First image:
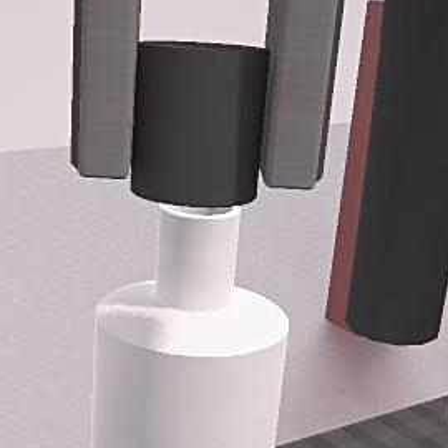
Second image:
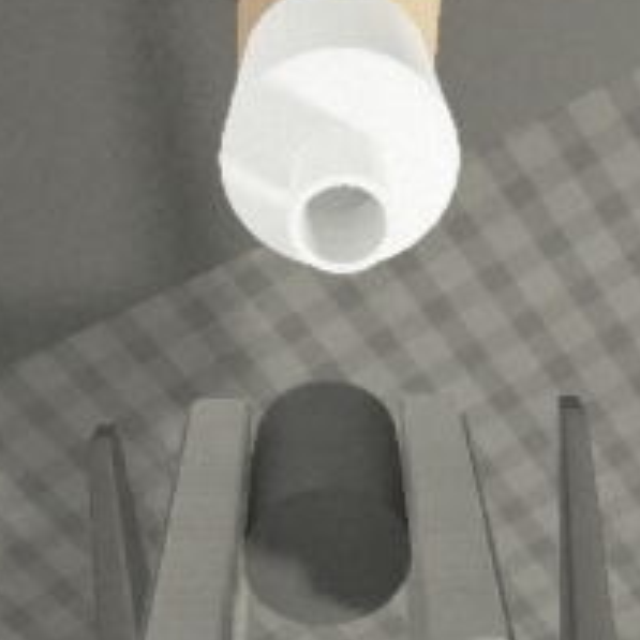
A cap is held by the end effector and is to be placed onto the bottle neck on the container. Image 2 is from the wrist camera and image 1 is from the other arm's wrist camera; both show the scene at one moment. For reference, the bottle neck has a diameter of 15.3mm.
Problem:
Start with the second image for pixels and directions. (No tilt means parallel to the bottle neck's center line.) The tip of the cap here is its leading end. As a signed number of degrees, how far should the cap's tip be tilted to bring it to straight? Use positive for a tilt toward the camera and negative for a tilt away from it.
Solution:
+3°
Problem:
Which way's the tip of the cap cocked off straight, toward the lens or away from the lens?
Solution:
Away
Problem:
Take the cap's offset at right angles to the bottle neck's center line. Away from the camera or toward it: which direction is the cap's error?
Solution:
Away from the camera.
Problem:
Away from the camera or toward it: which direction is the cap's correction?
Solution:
Toward the camera.
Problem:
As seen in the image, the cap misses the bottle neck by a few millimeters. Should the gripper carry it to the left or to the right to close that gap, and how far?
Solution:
To the right, 3.0 mm
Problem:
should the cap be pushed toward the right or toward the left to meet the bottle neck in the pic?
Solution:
toward the right
